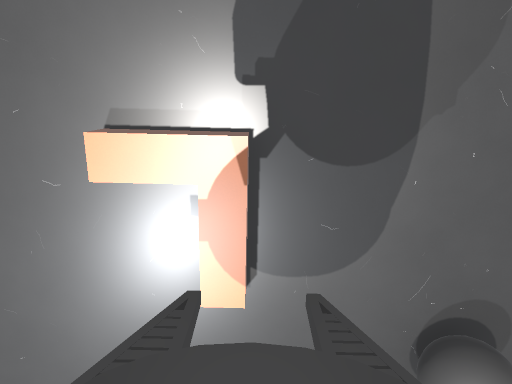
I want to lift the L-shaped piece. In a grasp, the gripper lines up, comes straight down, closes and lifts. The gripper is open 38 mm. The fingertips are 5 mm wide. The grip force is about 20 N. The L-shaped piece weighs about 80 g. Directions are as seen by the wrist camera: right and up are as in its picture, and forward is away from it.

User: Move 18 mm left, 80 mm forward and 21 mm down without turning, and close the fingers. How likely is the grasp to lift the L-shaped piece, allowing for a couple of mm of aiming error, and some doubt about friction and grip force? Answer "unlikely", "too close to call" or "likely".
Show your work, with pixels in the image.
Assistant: Open fingertips: (193, 289) and (256, 291)
Their height above the table: 12 mm
Way in: clear.
The fingers overlap it by 11 mm from their tips.
Width at the pads: 25 mm
Once gripped, the pads press on it head-on.
Weight: about 80 g
Center of mass: (197, 197), 60 mm horizontally from the middle of where it's gripped
The pads can hold that.
Answer: likely
